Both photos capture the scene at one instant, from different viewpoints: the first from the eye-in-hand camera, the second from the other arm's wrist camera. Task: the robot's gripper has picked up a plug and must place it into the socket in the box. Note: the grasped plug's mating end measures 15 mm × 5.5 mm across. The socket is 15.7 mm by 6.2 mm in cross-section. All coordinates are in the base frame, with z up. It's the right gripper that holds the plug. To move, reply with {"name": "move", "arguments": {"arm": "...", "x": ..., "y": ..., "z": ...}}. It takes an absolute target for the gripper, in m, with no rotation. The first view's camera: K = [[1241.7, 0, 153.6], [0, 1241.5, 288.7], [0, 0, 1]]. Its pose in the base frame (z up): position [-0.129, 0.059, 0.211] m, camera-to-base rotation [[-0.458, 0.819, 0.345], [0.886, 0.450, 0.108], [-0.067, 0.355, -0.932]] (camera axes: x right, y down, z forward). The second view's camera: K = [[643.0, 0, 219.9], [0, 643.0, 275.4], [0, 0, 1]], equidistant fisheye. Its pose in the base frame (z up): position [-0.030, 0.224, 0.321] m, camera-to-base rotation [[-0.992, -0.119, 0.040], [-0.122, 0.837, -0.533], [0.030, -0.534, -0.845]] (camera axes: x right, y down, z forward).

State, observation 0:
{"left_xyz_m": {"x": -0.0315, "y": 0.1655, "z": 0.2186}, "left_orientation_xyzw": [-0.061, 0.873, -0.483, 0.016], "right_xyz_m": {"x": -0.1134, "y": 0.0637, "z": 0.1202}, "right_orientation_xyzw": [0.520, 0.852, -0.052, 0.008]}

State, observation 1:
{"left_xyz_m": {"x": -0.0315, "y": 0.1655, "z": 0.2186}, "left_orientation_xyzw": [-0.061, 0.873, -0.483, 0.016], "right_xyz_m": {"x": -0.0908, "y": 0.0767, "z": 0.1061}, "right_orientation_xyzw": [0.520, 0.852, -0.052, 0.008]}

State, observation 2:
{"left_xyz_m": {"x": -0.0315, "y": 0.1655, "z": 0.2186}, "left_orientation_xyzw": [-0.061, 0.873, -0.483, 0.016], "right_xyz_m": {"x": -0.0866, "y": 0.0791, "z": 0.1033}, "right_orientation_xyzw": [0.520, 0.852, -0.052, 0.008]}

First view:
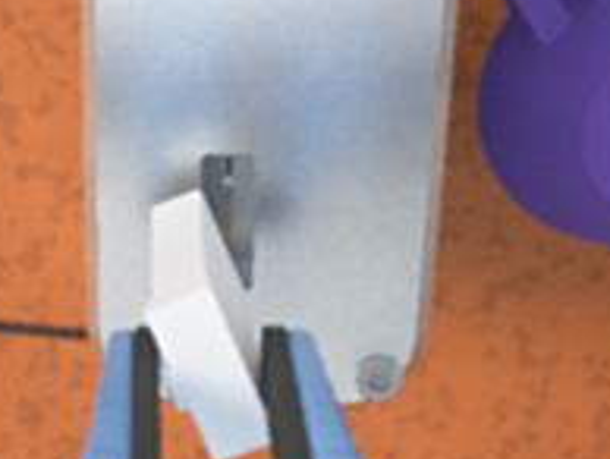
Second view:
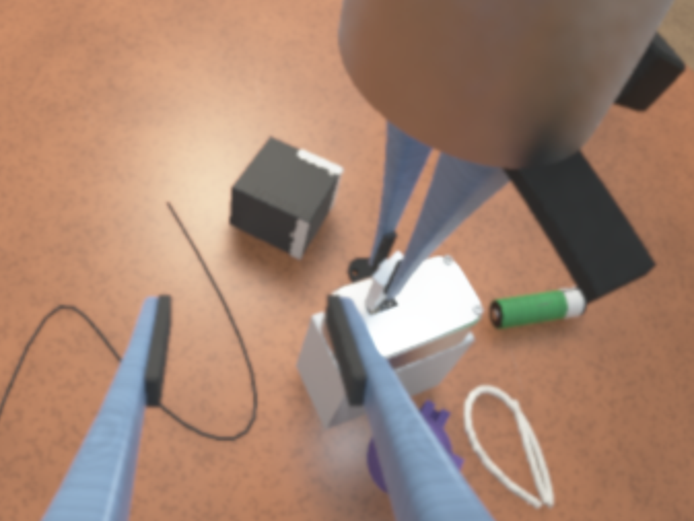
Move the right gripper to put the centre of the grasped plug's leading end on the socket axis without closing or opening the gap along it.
{"name": "move", "arguments": {"arm": "right", "x": -0.0897, "y": 0.0804, "z": 0.1033}}
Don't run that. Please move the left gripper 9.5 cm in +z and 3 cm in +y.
{"name": "move", "arguments": {"arm": "left", "x": -0.0315, "y": 0.1955, "z": 0.3136}}
